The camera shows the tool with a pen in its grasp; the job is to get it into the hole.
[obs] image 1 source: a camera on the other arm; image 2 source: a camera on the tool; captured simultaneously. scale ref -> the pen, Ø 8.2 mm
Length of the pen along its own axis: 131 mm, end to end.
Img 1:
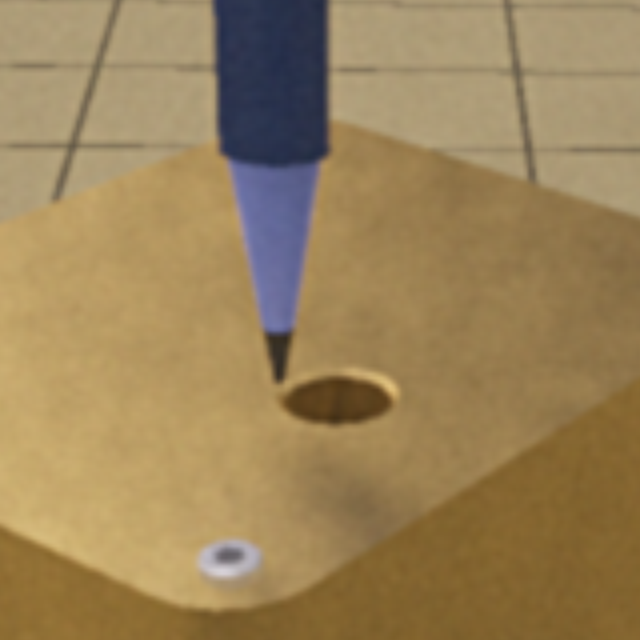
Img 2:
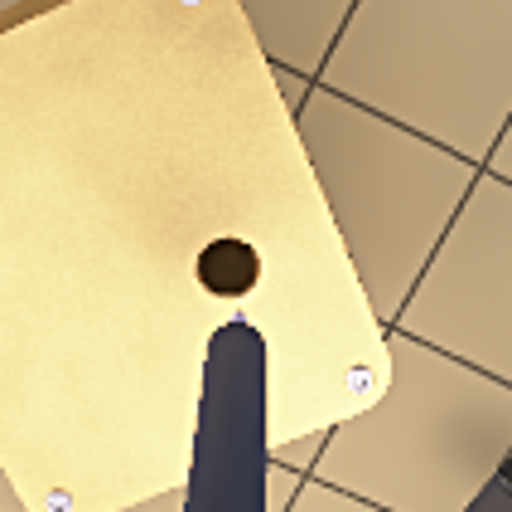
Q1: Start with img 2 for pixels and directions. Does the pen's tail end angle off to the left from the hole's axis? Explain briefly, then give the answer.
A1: Leading end at (239,311)
50 mm back along its center line: (230,439)
If it were straight, that would be at (259,466)
The difference has a component of 25.3 px to the left
At about 8.86 px/mm, that's 25.3 / 8.86 = 2.9 mm
Its tail end leans asin(2.9 / 50) = 3° that way, so its leading end points to the right
Final answer: Yes
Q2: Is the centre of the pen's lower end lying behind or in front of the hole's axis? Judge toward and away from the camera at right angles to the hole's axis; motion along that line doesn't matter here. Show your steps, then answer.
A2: Img 2: leading end at (239,311), hole at (228,268)
Img 1: leading end at (279,381), hole at (338,395)
Let g be the gap along the axis, d the offset away from img 2's camera, and s the offset to the right in img 2
s ≈ 0.8 mm
In img 2 it looks 6.4 mm out along the axis: 0.32 g + 0.95 d - 0.01 s = 6.4
In img 1 it looks 1.2 mm out along the axis: 0.88 g - 0.24 d - 0.4 s = 1.2
Solving: g = 3.3 mm, d = 5.6 mm
Final answer: Behind
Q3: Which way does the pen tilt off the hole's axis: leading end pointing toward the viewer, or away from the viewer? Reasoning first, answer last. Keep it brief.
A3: Leading end at (239,311)
50 mm back along its center line: (230,439)
If it were straight, that would be at (259,466)
The difference has a component of 29.3 px toward the viewer
At about 8.0 px/mm, that's 29.3 / 8.0 = 3.7 mm
Its tail end leans asin(3.7 / 50) = 4° that way, so its leading end points away from the viewer
Final answer: Away
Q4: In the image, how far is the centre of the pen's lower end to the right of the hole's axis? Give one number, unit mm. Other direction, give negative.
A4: 0.8
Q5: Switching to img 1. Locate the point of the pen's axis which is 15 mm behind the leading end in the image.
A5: (275,196)
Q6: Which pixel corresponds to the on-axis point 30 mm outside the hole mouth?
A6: (322,32)
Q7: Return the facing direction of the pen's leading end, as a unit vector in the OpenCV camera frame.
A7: [-0.08, 0.88, 0.47]
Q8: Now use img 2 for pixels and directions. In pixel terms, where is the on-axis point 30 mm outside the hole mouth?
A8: (237,343)
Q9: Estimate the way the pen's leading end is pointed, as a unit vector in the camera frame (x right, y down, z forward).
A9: [0.04, -0.46, 0.89]
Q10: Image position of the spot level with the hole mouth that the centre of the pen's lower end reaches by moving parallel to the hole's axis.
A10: (238,304)
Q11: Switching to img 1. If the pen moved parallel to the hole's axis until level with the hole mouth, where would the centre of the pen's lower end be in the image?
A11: (281,419)
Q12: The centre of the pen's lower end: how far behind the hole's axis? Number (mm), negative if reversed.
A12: -3.5
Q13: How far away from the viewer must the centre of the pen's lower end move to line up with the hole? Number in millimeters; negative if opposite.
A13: 3.5
